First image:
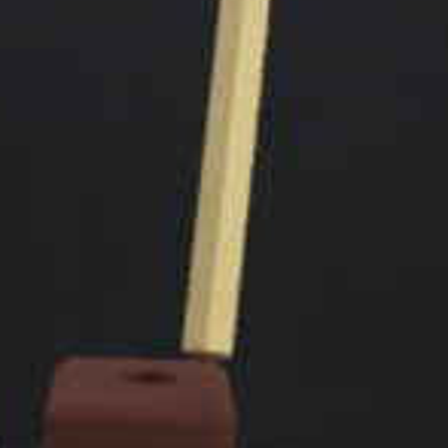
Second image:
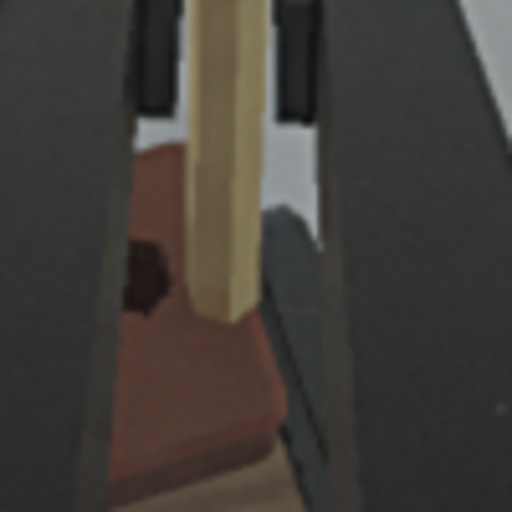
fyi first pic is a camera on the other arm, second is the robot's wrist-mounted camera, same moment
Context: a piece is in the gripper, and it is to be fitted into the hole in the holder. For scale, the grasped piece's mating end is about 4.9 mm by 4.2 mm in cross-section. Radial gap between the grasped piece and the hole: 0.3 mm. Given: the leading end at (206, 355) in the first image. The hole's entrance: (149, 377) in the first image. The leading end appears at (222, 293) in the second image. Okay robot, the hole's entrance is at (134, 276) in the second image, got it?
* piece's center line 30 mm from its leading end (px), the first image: (242, 32)
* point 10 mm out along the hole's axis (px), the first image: (151, 270)
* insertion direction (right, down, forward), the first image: [-0.01, 0.98, 0.19]
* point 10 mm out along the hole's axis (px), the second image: (133, 244)
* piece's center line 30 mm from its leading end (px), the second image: (227, 33)
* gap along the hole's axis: 2.9 mm
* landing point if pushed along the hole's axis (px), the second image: (220, 302)
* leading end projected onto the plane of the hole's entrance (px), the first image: (205, 387)

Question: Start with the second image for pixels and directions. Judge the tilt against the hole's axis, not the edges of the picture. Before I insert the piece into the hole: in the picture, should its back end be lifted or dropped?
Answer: Dropped

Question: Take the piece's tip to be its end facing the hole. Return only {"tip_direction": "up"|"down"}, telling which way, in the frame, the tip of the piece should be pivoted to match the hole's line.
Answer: {"tip_direction": "up"}

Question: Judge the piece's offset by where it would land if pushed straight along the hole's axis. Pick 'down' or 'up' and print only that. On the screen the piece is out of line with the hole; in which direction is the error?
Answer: down

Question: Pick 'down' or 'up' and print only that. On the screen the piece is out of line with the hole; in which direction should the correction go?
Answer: up

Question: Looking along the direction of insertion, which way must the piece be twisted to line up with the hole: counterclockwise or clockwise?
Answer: counterclockwise

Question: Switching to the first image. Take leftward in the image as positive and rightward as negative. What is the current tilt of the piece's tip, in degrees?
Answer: 5°
